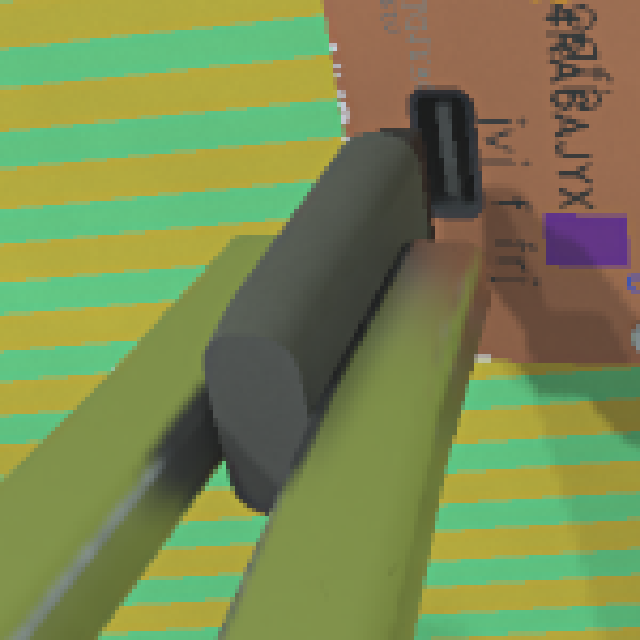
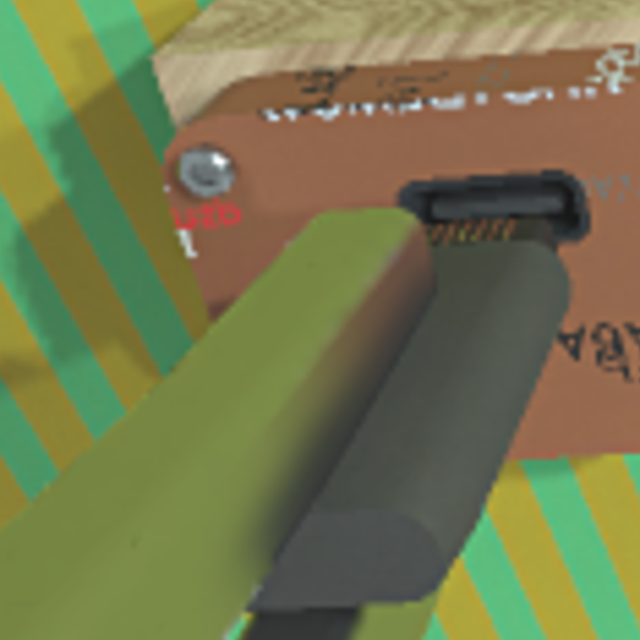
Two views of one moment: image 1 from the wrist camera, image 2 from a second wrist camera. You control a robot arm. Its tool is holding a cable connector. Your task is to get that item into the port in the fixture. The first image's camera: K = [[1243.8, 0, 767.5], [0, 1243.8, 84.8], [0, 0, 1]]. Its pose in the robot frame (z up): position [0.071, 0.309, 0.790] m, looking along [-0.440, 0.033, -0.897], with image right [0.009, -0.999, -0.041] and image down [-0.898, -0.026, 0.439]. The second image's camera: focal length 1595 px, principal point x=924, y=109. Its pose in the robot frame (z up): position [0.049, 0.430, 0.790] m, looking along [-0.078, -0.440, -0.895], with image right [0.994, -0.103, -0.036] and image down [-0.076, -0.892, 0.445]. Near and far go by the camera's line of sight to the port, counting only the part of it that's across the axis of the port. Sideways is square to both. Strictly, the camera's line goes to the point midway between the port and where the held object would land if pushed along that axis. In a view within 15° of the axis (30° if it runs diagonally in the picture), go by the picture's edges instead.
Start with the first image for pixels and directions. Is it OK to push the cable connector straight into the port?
Not yet. Move the cable connector 2 mm right. Then slide it straight in.
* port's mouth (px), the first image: x=446, y=154
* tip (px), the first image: x=407, y=186
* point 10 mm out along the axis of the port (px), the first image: x=423, y=195
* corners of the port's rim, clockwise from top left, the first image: x=415, y=94, x=463, y=96, x=476, y=211, x=430, y=210
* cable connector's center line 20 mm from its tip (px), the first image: x=350, y=282
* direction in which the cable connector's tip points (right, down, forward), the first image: [0.04, -0.44, 0.90]
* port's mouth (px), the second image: x=494, y=212
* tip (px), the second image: x=471, y=245
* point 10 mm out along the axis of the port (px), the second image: x=464, y=265
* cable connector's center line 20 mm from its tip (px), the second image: x=401, y=371
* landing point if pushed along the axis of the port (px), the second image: x=499, y=194
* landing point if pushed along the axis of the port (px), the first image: x=430, y=147
